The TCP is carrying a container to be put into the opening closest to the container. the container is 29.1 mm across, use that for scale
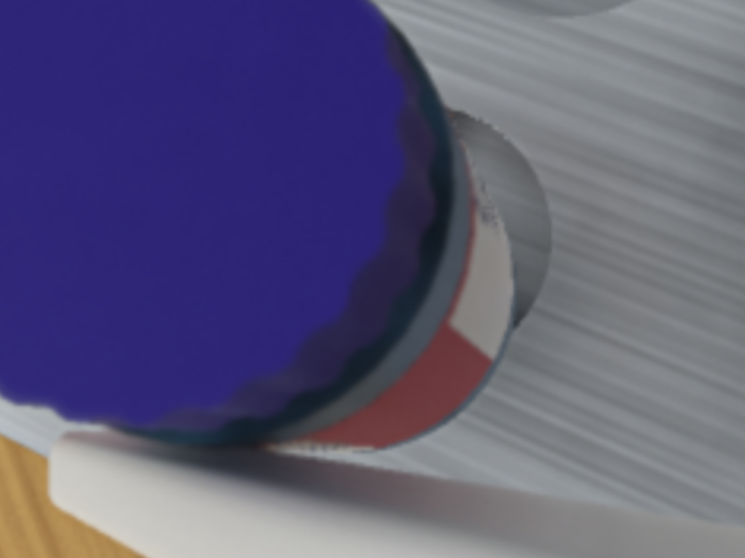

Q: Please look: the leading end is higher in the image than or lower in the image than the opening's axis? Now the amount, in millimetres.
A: 6.5 mm lower
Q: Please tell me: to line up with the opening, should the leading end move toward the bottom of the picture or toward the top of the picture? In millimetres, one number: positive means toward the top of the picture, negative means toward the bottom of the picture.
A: +6.5
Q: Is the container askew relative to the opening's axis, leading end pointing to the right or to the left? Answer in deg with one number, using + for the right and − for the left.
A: 0
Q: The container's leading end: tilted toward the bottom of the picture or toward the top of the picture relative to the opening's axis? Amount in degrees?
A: 6° down
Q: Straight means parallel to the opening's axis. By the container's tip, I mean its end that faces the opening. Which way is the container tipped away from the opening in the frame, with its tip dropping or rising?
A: dropping
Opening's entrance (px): (404, 238)
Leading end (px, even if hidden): (350, 294)
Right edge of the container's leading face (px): (494, 293)
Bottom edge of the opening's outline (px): (405, 375)
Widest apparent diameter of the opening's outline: 283 px
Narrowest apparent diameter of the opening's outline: 272 px
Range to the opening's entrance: 17.2 cm
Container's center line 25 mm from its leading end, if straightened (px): (294, 292)
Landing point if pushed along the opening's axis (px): (402, 295)
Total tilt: 6°
